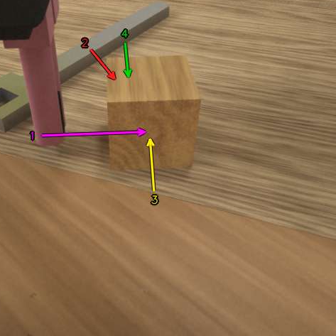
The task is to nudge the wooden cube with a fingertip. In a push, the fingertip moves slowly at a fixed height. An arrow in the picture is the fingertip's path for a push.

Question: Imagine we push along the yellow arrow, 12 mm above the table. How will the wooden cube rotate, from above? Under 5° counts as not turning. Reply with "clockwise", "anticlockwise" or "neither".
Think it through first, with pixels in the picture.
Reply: The push goes from (153, 190) to (150, 139).
In the picture, it goes mostly up.
The center of mass is at (148, 111). Projected to the push's height, it's at (148, 128).
The push's line passes through the center of mass.
Pushing up, through the center of mass, slides it with almost no turn.
Answer: neither
